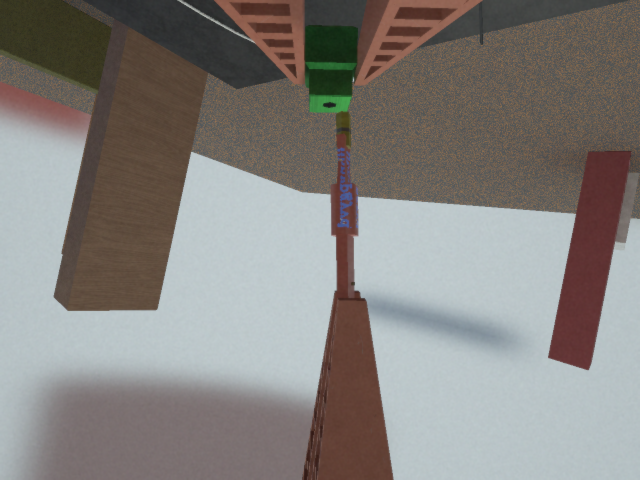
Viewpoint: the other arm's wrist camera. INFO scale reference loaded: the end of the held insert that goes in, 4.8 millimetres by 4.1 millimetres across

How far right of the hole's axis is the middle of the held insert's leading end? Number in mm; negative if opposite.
4.7

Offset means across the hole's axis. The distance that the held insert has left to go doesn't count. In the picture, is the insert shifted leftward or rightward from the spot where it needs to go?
It's shifted rightward.

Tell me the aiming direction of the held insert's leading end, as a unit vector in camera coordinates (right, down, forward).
[-0.01, -1.00, 0.08]

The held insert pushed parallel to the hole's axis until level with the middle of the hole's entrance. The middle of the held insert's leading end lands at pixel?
(343, 88)

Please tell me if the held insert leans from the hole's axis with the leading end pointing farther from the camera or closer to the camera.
farther

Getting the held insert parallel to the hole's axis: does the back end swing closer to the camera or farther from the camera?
farther

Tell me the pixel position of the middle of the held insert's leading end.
(343, 114)

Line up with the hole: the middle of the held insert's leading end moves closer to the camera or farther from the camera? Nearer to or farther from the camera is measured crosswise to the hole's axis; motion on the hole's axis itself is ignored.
farther

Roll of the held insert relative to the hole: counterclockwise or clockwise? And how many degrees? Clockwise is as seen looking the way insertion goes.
Can't tell exactly from this view: somewhere between 5° counterclockwise and 37° counterclockwise. A closer look or another angle would help.

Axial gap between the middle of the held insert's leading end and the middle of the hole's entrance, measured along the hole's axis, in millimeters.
8.1 mm

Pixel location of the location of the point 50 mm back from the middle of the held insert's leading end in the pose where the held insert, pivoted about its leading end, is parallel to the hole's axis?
(342, 269)

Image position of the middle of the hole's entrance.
(329, 105)
